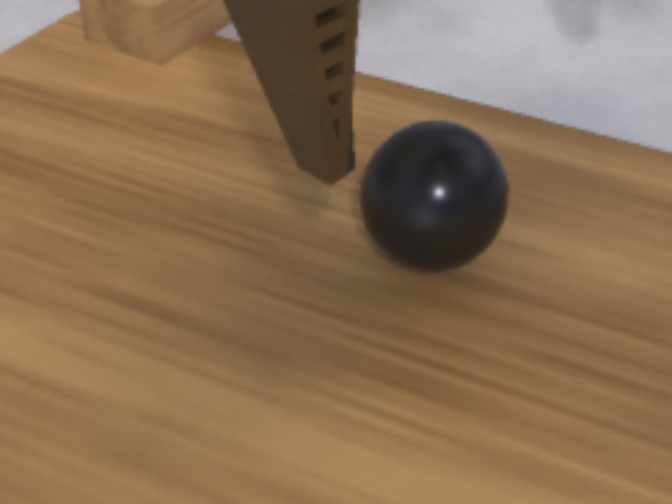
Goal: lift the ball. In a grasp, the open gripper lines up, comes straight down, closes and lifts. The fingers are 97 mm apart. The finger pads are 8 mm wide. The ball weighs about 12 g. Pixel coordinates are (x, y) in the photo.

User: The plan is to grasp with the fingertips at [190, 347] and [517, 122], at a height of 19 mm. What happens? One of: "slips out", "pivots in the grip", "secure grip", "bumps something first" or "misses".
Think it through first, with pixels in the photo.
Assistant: Way in: clear.
The fingers overlap it by 15 mm from their tips.
Width at the pads: 32 mm
Once gripped, the pads press on it about 10° from head-on.
Weight: about 12 g
Center of mass: [434, 195], 2 mm horizontally from the middle of where it's gripped
The pads can hold that.
Answer: secure grip
